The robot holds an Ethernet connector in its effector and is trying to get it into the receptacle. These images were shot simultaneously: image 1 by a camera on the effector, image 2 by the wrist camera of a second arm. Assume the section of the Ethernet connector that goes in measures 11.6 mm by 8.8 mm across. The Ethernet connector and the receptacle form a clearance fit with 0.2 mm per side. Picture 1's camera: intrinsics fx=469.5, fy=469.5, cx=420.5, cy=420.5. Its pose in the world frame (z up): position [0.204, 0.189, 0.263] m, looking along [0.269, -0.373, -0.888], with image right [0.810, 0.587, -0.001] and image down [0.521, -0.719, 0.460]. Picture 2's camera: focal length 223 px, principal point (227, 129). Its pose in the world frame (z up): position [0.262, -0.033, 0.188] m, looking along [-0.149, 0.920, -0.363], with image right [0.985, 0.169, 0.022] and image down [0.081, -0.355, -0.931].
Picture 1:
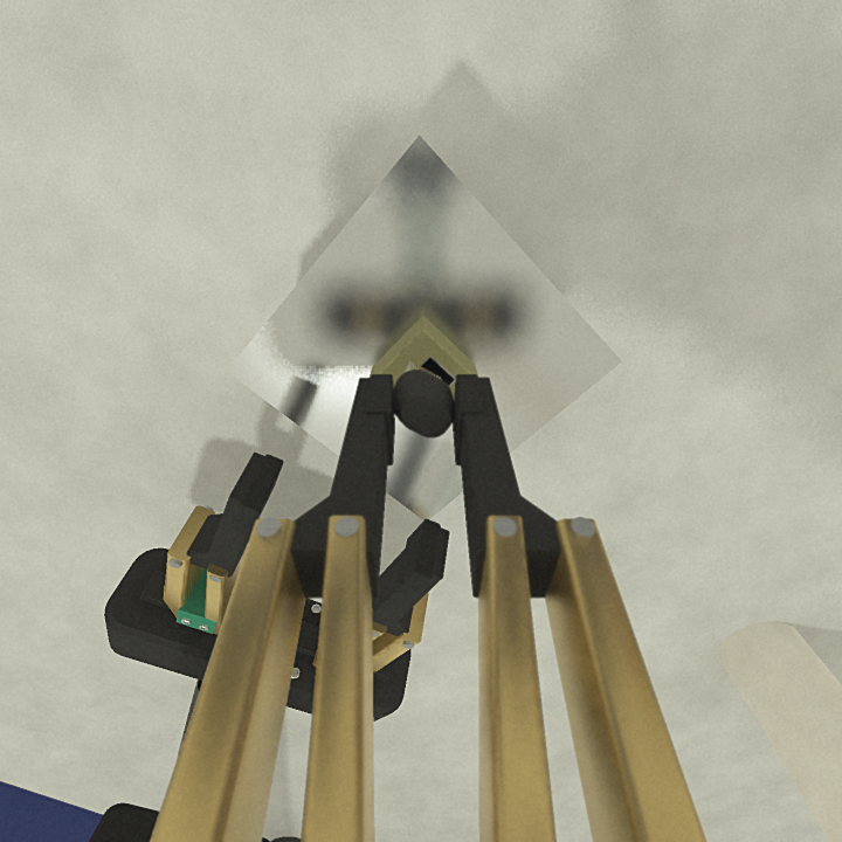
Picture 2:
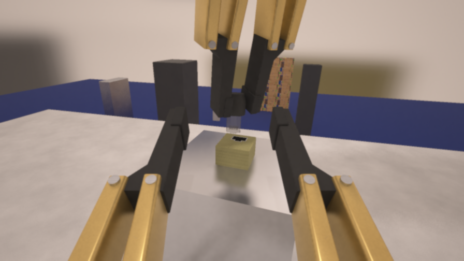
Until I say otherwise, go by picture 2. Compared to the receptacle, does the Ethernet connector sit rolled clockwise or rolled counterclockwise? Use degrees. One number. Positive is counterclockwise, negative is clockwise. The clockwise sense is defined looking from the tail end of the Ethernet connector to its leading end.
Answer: +15

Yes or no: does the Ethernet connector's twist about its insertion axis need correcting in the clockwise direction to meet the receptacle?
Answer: Yes

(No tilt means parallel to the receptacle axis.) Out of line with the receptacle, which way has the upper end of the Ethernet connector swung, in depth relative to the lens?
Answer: Away from the lens

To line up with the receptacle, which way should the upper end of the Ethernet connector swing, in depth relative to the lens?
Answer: Toward the lens

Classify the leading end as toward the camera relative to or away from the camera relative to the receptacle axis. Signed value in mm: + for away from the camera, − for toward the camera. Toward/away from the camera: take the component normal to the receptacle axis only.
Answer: -0.8

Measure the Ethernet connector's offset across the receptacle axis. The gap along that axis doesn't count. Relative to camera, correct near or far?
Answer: Far

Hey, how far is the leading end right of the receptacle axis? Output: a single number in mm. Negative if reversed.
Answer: -5.5

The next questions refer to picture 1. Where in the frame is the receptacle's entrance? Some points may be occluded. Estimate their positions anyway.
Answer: (435, 375)

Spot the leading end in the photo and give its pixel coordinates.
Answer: (420, 377)

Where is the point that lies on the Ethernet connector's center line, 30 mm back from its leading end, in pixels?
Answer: (425, 414)

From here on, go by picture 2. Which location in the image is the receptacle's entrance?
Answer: (239, 138)

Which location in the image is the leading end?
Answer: (233, 131)

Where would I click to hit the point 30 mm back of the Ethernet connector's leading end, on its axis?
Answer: (235, 96)

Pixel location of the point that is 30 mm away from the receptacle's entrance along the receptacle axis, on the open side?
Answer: (240, 104)

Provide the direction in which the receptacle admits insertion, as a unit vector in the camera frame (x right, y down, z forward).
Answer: [-0.02, 0.93, 0.36]

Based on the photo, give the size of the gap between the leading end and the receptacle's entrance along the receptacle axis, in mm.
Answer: 6.7 mm

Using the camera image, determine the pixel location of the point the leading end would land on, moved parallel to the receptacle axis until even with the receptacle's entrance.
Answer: (233, 138)

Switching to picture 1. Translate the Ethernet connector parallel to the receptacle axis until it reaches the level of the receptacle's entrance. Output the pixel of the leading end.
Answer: (420, 370)

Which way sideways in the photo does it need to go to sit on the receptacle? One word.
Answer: right

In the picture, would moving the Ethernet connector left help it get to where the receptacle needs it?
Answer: No

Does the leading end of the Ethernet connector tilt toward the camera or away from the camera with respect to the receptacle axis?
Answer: away

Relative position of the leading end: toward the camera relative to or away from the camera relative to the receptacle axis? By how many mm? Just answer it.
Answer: toward, 2.1 mm

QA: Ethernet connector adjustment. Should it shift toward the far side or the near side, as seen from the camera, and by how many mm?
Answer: Far side, 2.1 mm
